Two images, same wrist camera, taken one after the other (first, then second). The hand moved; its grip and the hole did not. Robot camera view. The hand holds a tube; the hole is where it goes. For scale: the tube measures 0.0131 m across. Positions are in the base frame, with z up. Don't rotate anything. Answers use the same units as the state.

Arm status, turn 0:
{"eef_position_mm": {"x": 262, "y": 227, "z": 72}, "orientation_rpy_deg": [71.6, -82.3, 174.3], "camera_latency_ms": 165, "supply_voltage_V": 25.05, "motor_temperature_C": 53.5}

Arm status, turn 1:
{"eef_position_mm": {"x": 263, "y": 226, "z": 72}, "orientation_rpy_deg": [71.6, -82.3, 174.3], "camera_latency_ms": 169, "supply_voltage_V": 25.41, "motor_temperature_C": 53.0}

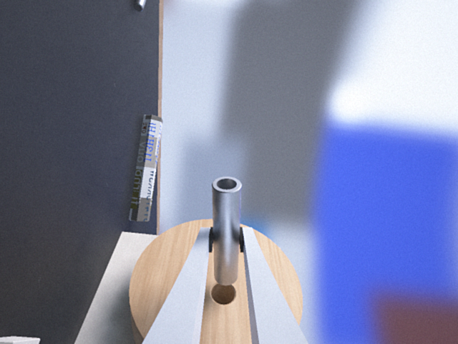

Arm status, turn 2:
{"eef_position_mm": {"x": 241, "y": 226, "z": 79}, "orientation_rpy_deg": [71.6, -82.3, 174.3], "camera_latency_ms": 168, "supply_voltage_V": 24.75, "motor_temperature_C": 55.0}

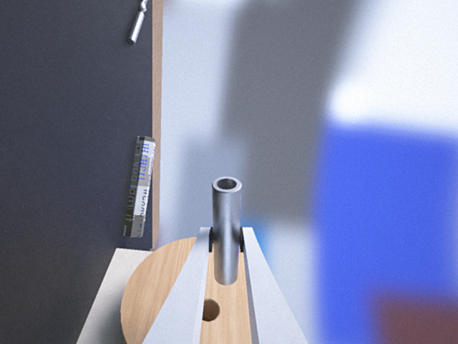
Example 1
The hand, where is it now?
{"x": 241, "y": 226, "z": 79}
